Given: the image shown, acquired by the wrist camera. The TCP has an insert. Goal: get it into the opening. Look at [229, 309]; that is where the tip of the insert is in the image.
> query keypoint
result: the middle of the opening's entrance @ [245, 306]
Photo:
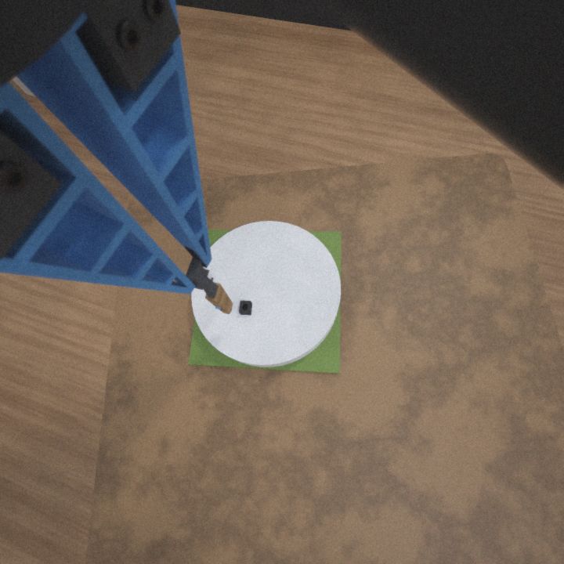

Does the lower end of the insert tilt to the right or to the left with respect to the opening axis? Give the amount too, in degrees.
left, 0.1°
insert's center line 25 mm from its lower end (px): [219, 297]

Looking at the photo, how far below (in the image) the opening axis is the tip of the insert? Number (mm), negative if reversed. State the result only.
9

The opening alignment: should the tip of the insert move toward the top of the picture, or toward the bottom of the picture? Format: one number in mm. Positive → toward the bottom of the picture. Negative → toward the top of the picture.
-9

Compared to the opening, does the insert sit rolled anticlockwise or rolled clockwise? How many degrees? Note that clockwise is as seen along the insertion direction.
Hard to tell from this view: somewhere between 16.0° clockwise and 25.0° anticlockwise. I'd look again from closer, or from another side.
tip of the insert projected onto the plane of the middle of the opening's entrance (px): [238, 319]

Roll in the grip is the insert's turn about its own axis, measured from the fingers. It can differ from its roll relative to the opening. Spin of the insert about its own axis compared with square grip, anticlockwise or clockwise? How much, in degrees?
Hard to tell from this view: somewhere between 7.0° clockwise and 34.0° anticlockwise. A closer look or another angle would help.
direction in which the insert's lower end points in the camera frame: [0.09, 0.34, 0.94]

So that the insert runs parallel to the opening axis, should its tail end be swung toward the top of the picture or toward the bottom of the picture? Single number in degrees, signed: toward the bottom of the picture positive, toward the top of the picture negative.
1.1
